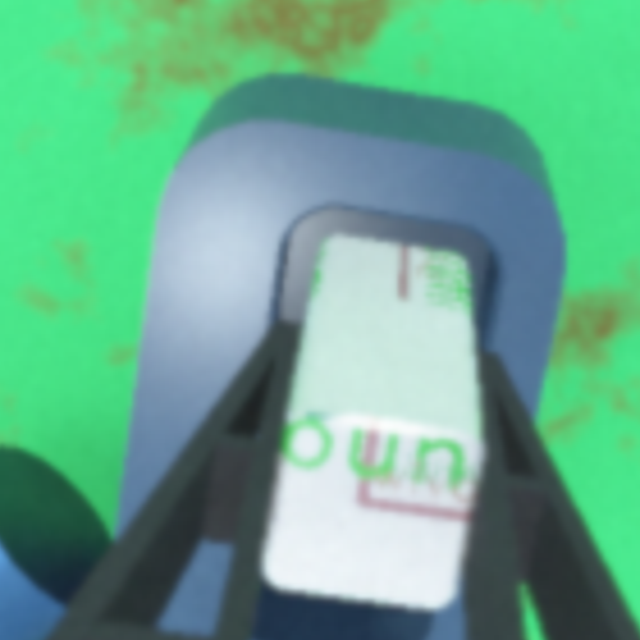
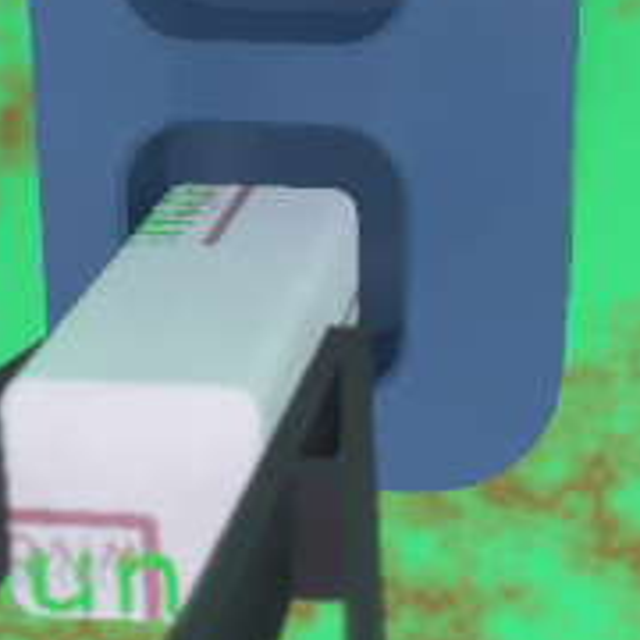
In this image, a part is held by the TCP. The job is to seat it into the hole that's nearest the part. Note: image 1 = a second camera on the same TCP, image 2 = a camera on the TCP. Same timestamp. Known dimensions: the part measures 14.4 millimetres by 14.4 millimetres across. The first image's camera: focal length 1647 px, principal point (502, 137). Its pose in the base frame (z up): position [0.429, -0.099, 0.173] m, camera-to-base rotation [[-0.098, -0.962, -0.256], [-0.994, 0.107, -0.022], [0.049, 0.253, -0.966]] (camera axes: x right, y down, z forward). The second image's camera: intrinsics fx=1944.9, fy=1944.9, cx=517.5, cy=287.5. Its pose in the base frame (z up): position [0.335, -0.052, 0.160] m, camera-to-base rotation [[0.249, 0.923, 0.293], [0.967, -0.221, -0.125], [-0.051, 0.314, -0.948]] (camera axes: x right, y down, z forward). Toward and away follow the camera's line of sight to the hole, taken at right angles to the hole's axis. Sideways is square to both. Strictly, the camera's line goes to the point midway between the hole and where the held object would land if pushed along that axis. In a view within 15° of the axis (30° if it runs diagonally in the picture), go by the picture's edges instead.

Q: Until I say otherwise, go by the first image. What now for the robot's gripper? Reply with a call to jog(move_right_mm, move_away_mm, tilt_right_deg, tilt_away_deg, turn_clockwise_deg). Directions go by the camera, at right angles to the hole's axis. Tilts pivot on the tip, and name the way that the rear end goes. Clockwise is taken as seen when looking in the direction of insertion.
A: jog(-0.1, 0.9, 0, 0, 0)

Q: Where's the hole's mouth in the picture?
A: (382, 320)

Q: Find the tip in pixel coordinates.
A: (384, 312)

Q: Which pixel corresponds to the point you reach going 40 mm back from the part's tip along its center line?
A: (373, 505)

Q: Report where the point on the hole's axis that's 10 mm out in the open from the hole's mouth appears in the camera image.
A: (380, 359)

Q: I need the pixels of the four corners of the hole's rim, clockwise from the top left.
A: (292, 203), (506, 236), (469, 432), (261, 402)

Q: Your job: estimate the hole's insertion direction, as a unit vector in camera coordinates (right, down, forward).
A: [-0.05, -0.25, 0.97]

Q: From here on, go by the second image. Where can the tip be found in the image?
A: (262, 276)

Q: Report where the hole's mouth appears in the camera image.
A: (263, 264)

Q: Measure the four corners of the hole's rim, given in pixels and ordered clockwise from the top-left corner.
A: (121, 125), (401, 135), (400, 398), (132, 387)

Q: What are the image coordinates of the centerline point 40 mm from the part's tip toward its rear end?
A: (137, 497)

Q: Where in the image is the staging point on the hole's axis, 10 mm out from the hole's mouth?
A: (238, 307)

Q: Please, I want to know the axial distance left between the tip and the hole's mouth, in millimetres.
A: 0.2 mm

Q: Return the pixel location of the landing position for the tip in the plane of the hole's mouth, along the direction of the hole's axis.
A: (262, 276)

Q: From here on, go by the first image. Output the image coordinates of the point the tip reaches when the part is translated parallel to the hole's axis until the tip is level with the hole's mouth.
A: (384, 311)
